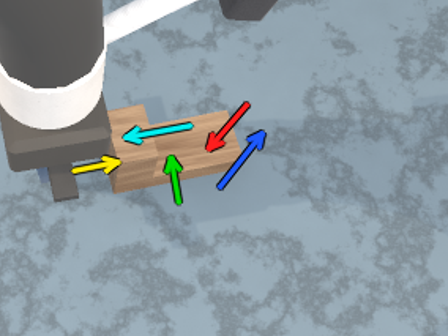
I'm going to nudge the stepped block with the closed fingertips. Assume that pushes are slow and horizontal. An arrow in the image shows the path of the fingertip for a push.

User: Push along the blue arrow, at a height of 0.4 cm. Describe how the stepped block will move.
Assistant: It slides, and turns counterclockwise by about 15° (seen from above).
